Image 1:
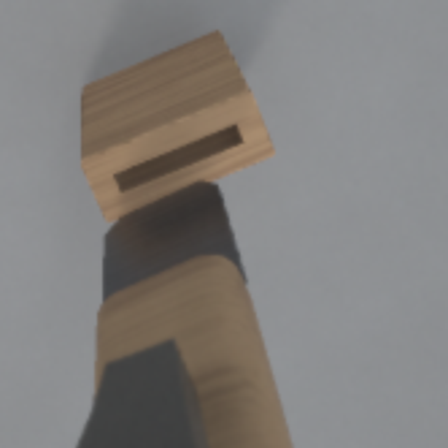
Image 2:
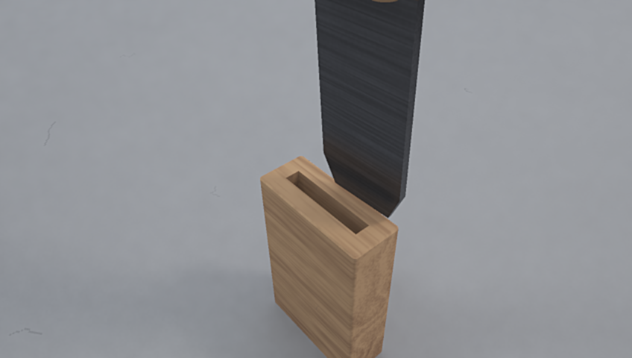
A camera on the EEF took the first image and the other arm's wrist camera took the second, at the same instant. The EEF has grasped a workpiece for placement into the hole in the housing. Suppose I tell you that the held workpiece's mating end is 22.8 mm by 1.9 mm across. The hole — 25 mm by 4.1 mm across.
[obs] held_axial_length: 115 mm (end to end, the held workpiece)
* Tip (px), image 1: (160, 200)
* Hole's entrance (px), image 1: (178, 158)
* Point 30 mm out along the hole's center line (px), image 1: (192, 219)
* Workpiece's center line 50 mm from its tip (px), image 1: (174, 308)
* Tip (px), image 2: (361, 198)
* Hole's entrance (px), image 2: (325, 200)
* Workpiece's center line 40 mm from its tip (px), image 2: (364, 39)
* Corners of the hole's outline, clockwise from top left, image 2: (285, 177), (298, 170), (369, 225), (355, 234)
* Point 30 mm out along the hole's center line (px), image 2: (324, 88)
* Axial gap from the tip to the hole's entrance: 1 mm
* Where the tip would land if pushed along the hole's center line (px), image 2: (361, 202)
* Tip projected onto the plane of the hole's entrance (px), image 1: (160, 198)

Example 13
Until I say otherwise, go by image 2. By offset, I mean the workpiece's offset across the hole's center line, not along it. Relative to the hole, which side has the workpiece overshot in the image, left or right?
Right

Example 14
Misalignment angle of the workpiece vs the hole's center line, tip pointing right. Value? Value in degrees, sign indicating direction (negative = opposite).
+2

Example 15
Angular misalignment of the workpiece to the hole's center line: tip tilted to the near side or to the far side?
Far side

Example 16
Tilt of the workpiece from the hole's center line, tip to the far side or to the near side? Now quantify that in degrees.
Far side, 2°

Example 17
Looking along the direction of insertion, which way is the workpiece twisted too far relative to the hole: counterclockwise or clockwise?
counterclockwise

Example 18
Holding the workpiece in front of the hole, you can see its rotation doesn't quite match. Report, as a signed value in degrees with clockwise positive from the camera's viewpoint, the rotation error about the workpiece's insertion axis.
-3 degrees

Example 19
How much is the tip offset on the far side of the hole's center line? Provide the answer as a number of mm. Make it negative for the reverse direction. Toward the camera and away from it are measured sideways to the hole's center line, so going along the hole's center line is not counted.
0

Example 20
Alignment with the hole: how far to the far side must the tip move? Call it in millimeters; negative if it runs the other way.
0
